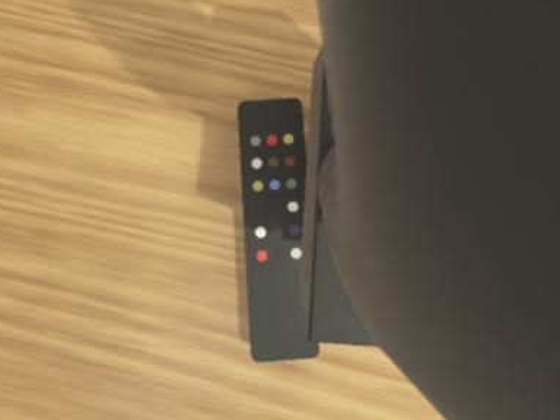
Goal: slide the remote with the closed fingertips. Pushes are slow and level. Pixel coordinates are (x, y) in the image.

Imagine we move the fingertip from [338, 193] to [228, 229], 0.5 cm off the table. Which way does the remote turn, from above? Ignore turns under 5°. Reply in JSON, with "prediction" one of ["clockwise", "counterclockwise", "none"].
{"prediction": "counterclockwise"}
